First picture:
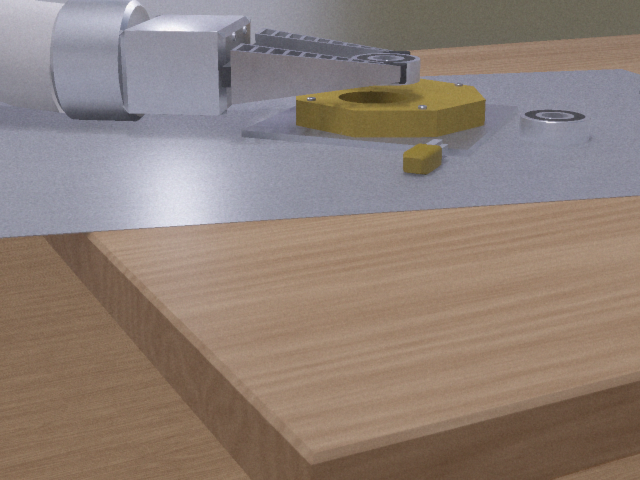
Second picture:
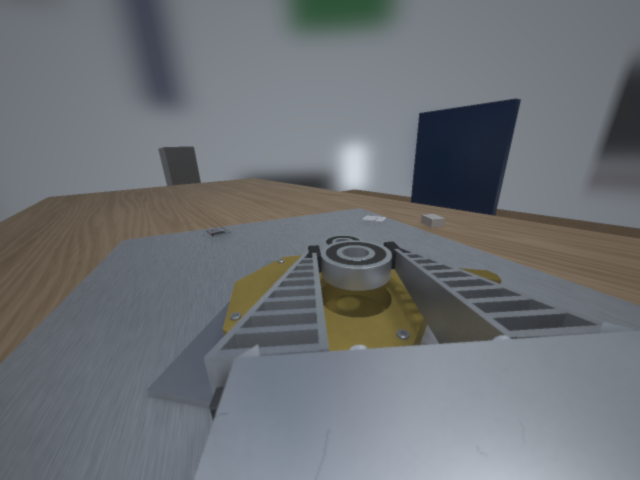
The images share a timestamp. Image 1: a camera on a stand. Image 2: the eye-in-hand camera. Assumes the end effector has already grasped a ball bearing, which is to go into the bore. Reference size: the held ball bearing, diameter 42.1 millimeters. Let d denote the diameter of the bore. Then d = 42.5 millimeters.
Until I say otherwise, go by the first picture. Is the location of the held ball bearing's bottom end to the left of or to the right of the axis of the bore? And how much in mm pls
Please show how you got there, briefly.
Leading end at [385, 79], bore at [372, 97]
Gap along the axis ≈ 11.2 mm
Pushed straight in, it lands at [385, 97]
Its miss has a component of 12.5 px to the right
Scale that way ≈ 1.62 px/mm
Offset = 12.5 / 1.62 = 7.7 mm
So: right, 7.7 mm

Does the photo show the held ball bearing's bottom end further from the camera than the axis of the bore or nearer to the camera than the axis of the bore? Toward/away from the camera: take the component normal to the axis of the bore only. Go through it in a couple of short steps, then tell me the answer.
The first picture: leading end at [385, 79], bore at [372, 97]
The second picture: leading end at [355, 272], bore at [354, 295]
Let g be the gap along the axis, d the offset away from the first picture's camera, and s the offset to the right in the first picture
s ≈ 7.7 mm
In the first picture it looks 10.6 mm out along the axis: 0.98 g + 0.18 d = 10.6
In the second picture it looks -0.1 mm across the axis (right is positive): -0.96 d - 0.26 s = -0.1
Solving: g = 11.2 mm, d = -2.0 mm
So: nearer
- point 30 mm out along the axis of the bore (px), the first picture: [373, 48]
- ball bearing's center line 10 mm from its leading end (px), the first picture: [385, 63]
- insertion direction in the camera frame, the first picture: [0.00, 0.95, 0.31]
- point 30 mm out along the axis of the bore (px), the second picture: [355, 248]
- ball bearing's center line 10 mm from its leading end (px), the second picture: [355, 257]
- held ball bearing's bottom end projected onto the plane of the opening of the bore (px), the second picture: [354, 288]
